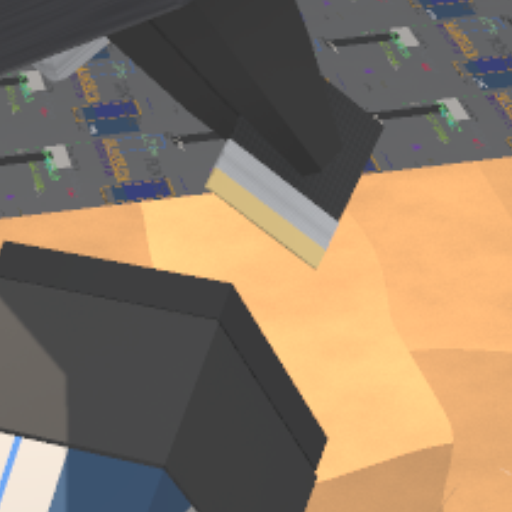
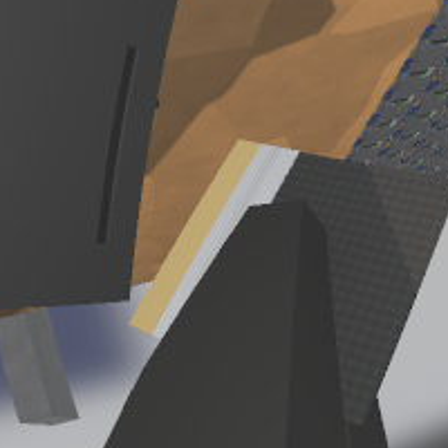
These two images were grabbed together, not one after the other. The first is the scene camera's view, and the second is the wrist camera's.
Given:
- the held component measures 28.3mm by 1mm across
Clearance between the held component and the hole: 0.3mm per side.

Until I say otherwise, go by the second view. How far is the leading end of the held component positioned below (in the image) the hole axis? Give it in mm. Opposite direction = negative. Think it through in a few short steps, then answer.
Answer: Leading end at [186, 228], hole at [115, 145]
Gap along the axis ≈ 18.8 mm
Pushed straight in, it lands at [107, 197]
Its miss has a component of 51.4 px toward the bottom of the picture
Scale that way ≈ 6.84 px/mm
Offset = 51.4 / 6.84 = 7.5 mm
Final answer: 7.5
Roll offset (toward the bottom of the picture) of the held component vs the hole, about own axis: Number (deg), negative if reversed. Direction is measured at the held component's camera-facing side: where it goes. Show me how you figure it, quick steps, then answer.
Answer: Across its leading end, its midline runs from [132, 324] to [239, 142]
Matched to the hole, that would run from [175, 333] to [204, 118]
So it's rolled about 34° toward the top of the picture
Final answer: -34
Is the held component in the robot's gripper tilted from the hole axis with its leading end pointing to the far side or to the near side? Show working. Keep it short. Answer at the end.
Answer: If it were straight, the held component would be seen about 43° from end-on
It's seen about 48° from end-on
Its rear end leans 48 - 43 = 5° to the far side, so its leading end points to the near side
Final answer: near side
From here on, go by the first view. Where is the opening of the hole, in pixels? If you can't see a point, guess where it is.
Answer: [239, 338]
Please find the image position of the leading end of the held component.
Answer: [261, 228]
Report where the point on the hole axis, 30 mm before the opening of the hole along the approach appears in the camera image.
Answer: [293, 195]
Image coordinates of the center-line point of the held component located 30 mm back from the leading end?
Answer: [328, 89]
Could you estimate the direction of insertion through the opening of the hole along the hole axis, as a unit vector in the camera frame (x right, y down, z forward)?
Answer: [-0.35, 0.92, -0.18]
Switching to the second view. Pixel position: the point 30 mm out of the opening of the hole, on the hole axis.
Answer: [260, 185]
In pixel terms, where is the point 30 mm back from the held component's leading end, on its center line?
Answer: [405, 293]
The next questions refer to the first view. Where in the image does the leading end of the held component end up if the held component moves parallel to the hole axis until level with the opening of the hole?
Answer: [227, 319]
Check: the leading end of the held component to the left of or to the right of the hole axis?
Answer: left
